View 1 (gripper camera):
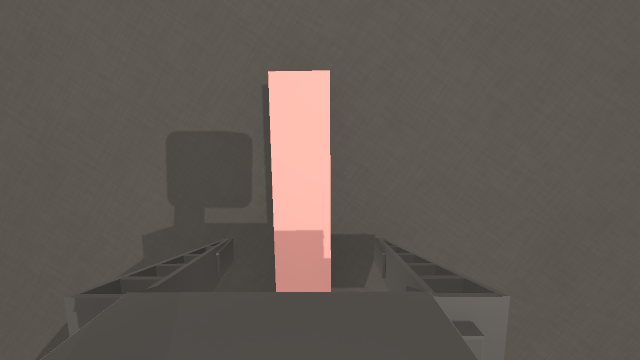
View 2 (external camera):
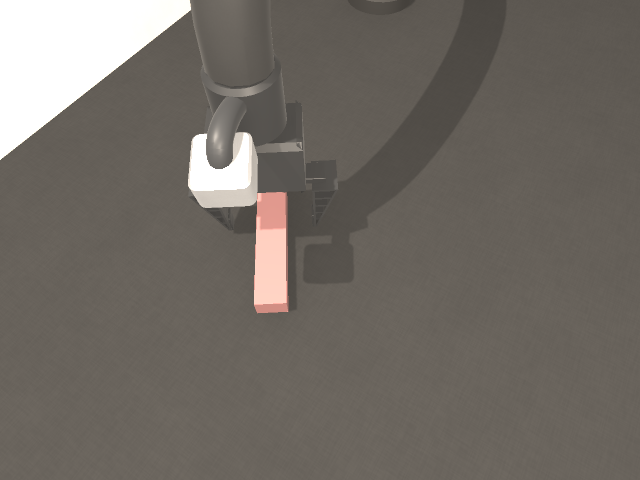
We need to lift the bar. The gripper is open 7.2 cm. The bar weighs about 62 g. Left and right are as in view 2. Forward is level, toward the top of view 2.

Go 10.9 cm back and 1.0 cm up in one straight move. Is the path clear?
Yes.
